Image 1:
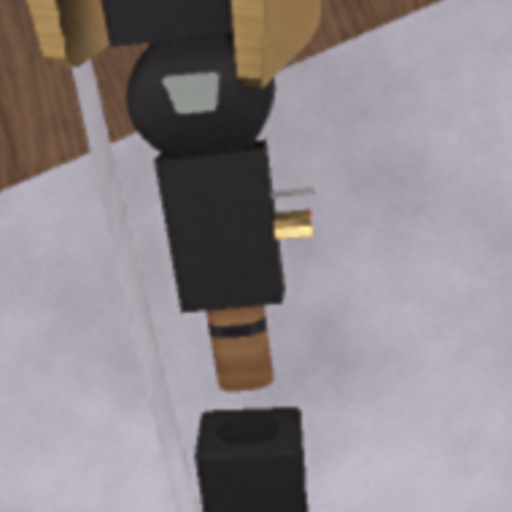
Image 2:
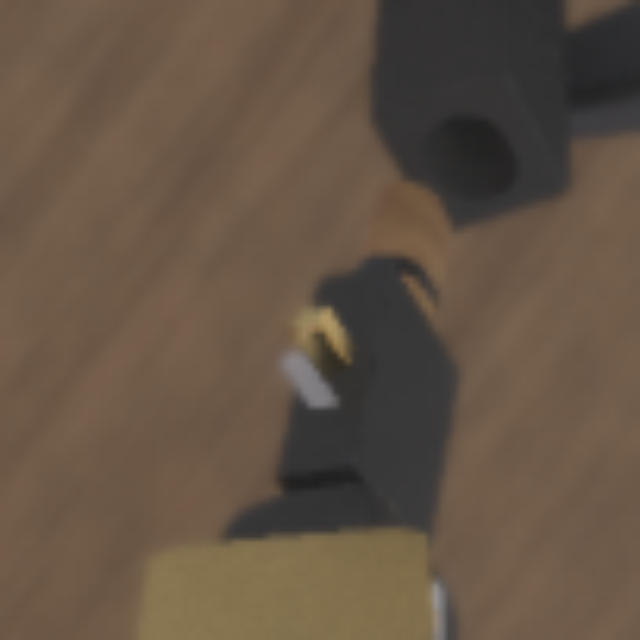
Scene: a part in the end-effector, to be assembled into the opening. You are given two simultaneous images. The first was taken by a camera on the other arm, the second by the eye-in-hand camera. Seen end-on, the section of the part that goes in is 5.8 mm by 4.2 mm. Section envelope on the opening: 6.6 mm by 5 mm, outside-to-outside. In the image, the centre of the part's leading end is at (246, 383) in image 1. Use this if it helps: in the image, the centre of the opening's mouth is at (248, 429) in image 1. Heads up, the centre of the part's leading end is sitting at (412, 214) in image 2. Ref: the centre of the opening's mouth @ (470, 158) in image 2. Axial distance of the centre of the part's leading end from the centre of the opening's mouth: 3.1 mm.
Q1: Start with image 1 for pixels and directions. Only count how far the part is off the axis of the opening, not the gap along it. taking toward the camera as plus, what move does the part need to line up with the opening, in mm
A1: +3.7 mm

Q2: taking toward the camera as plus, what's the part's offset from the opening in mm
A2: -3.7 mm
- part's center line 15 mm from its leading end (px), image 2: (373, 415)

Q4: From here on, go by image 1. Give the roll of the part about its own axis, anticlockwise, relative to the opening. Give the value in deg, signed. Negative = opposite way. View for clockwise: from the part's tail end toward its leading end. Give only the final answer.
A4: -1
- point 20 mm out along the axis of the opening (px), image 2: (465, 400)

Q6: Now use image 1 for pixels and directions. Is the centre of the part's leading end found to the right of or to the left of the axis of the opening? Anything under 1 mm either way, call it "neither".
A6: neither
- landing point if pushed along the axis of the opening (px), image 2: (413, 179)

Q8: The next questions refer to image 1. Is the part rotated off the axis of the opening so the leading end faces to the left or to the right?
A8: right

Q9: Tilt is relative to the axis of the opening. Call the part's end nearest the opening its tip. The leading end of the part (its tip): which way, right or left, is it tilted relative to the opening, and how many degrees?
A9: Right, 2°
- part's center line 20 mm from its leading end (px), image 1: (215, 179)
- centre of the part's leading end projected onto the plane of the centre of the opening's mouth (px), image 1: (249, 410)

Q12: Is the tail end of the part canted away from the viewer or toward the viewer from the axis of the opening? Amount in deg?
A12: 9° away

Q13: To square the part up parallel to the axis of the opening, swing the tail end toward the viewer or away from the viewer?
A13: toward
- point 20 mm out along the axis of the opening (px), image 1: (227, 238)

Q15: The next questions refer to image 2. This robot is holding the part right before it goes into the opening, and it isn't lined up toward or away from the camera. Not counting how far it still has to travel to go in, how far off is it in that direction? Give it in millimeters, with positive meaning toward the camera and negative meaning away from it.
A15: -1.7 mm

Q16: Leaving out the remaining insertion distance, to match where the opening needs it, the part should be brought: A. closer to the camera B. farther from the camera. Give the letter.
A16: A

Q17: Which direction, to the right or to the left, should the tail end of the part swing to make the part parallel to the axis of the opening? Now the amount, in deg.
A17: 7° right

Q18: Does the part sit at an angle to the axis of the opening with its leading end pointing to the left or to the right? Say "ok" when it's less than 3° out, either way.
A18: right
